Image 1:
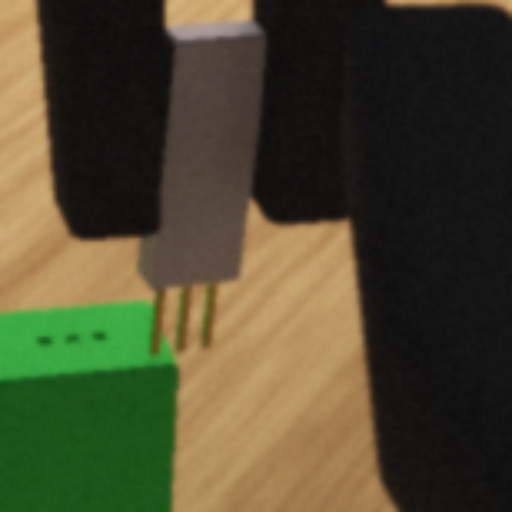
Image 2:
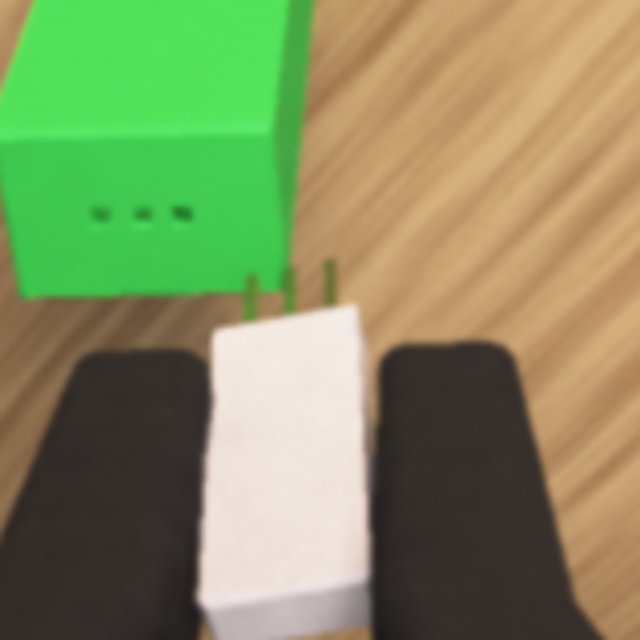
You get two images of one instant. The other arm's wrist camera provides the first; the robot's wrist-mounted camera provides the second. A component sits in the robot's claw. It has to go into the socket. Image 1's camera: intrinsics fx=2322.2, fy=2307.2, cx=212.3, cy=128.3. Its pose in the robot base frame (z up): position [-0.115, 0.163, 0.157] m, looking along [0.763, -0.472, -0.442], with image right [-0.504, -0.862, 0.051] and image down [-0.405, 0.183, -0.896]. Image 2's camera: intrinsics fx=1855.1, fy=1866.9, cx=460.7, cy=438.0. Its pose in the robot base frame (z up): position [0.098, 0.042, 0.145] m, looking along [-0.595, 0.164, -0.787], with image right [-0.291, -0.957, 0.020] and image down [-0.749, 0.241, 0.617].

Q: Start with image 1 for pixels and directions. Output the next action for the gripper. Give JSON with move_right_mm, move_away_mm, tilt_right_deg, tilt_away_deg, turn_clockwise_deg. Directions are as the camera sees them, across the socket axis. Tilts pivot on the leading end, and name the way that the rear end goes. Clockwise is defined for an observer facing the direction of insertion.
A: {"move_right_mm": -9.8, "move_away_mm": 1.8, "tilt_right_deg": -3, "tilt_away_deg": -1, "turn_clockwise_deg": 9}
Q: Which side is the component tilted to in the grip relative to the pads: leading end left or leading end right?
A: left
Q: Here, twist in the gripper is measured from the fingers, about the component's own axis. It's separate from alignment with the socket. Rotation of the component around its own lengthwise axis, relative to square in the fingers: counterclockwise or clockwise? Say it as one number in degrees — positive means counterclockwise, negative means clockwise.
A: 9
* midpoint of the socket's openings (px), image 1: (72, 338)
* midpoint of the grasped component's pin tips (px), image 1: (179, 350)
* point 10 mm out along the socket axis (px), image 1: (75, 243)
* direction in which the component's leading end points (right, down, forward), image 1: [-0.10, 0.90, 0.42]
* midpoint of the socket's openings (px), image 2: (141, 217)
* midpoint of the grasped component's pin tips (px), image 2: (291, 271)
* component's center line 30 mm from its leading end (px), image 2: (292, 592)
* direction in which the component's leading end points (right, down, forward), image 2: [-0.07, -0.61, 0.79]
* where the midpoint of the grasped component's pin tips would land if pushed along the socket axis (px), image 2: (291, 268)
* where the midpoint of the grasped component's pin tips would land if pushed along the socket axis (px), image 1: (179, 353)
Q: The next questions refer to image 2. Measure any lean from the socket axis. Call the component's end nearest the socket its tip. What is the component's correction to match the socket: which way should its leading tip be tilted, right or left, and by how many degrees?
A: Right, 3 degrees
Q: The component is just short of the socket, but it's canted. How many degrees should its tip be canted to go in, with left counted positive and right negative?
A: -3°
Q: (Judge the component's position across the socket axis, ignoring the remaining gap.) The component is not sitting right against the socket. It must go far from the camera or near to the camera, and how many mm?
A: Near to the camera, by 1.9 mm.
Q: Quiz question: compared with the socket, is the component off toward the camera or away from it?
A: Away from it
